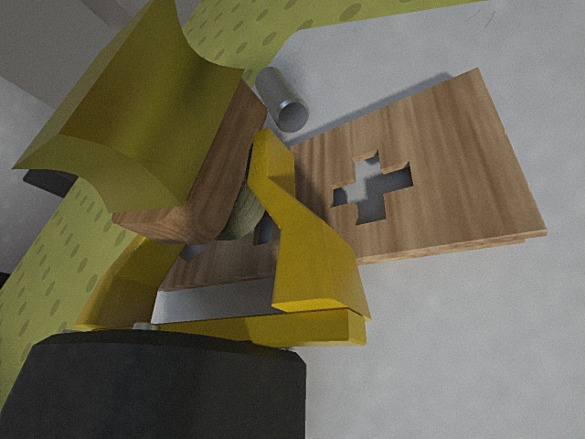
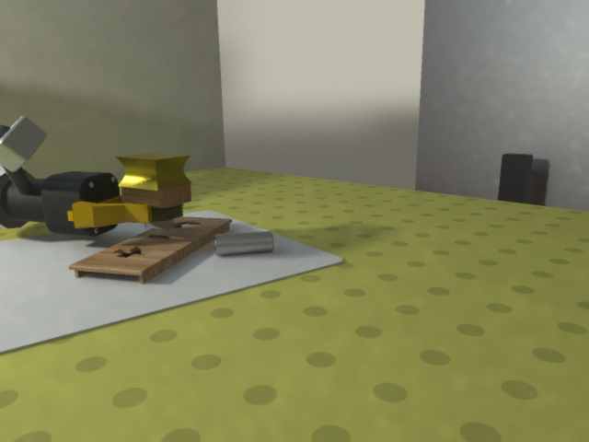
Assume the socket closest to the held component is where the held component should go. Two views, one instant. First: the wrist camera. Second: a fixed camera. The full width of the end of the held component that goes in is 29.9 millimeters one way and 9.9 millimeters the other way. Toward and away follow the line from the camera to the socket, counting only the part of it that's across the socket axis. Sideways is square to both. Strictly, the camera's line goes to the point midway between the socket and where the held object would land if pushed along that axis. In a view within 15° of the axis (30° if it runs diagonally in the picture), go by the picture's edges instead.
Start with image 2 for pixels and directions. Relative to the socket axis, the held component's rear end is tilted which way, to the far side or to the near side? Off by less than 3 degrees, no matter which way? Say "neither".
neither
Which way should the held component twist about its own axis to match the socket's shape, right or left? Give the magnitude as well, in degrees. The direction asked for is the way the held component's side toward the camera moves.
Right, 12.4 degrees
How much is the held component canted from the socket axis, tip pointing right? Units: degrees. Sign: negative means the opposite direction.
-1.1
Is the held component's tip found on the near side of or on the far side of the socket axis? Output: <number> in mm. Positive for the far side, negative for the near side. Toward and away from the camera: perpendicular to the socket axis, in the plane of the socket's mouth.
-1.5
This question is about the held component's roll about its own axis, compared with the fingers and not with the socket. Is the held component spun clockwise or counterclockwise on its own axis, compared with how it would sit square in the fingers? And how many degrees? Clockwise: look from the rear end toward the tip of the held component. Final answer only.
Clockwise, 13.9 degrees
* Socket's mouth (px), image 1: (264, 215)
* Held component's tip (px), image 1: (254, 205)
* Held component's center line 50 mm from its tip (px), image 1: (151, 129)
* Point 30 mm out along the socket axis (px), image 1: (217, 182)
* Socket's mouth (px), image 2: (162, 236)
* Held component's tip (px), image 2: (159, 227)
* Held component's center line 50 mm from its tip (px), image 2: (155, 176)
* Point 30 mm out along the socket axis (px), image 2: (159, 206)
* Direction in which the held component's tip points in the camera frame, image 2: [-0.01, 0.97, 0.26]
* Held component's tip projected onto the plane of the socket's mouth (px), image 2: (160, 237)
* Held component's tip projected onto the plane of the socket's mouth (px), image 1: (268, 215)
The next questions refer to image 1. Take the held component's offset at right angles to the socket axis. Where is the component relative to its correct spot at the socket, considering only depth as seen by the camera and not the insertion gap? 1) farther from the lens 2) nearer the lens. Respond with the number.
2
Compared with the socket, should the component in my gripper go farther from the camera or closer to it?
It should go farther from the camera.
